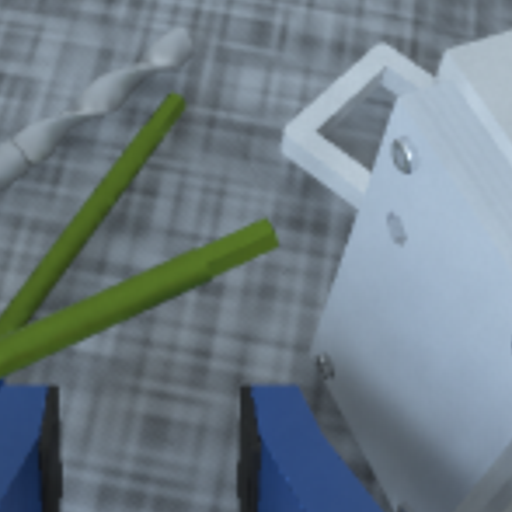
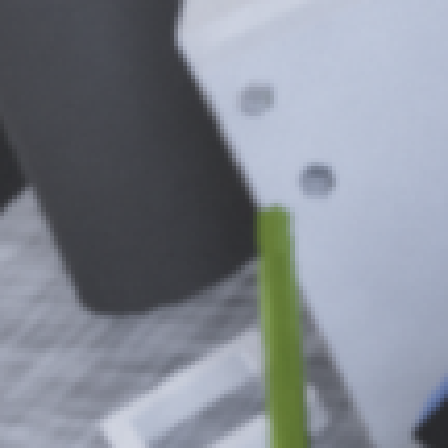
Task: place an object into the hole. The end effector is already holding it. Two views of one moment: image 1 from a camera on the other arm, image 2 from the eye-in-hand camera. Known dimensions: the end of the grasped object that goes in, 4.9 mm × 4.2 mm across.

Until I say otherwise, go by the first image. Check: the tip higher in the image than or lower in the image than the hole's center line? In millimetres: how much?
higher, 5.4 mm
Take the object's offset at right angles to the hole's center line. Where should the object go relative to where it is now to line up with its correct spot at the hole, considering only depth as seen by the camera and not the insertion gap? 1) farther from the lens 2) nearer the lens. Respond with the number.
1
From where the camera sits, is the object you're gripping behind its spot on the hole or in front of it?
In front
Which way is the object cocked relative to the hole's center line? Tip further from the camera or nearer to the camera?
nearer
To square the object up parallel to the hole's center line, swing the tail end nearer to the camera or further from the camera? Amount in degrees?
nearer, 10°
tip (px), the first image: (272, 231)
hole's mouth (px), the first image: (396, 229)
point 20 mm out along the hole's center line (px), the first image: (269, 276)
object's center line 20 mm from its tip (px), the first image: (134, 296)
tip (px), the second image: (274, 217)
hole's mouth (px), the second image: (317, 181)
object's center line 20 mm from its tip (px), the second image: (281, 322)
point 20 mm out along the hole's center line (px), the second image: (314, 253)
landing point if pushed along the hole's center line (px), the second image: (279, 150)
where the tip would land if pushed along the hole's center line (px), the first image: (395, 188)
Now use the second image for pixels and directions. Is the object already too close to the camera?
Yes
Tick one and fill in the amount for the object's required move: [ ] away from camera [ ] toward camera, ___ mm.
Away from camera, 4.2 mm
